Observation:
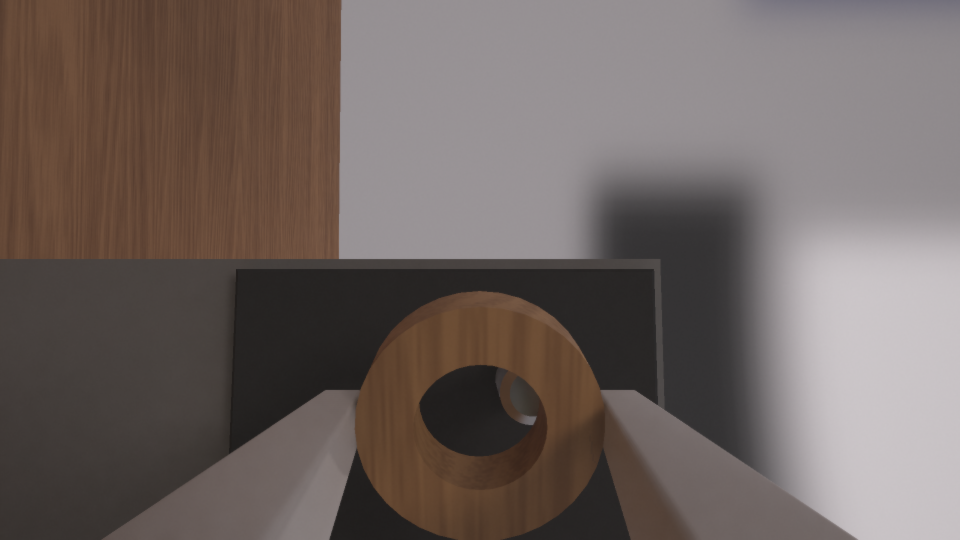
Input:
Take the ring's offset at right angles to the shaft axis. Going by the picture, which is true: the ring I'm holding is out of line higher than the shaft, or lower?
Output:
lower
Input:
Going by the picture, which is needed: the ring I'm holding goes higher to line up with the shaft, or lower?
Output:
higher
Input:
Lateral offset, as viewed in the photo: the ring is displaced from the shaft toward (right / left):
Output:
Left
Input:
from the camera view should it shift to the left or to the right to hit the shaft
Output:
to the right
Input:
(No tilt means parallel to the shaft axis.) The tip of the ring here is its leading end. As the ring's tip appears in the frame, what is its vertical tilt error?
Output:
Tip tilted up
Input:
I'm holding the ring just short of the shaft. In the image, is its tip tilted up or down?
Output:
Up
